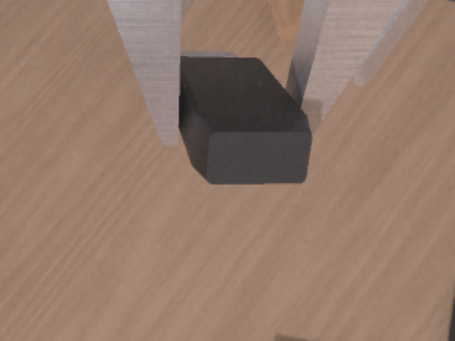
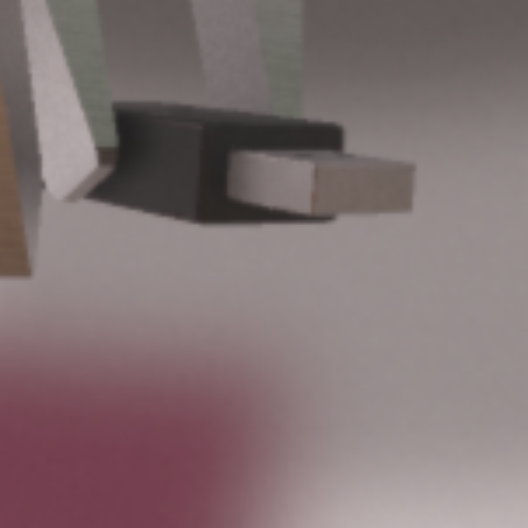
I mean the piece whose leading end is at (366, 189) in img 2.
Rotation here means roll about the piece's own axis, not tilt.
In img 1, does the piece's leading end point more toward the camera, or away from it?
Away
